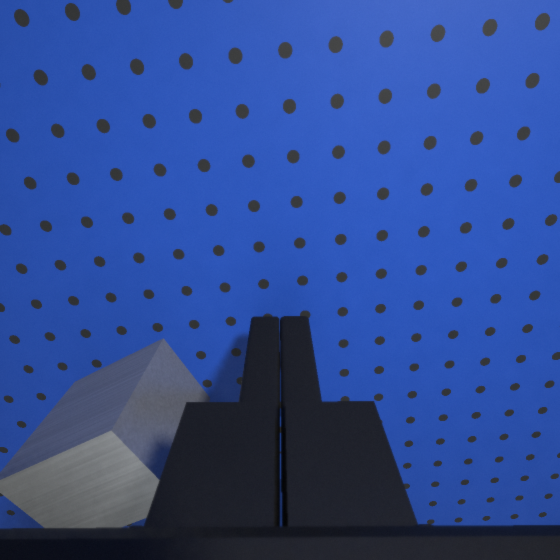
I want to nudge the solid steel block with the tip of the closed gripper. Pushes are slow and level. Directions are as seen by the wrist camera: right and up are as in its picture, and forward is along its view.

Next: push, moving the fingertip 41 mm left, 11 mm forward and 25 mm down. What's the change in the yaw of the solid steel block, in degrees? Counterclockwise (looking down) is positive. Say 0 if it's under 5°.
0

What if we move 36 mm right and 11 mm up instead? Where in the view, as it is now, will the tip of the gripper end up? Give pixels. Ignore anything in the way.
(378, 298)

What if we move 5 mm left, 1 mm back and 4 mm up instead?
(265, 320)
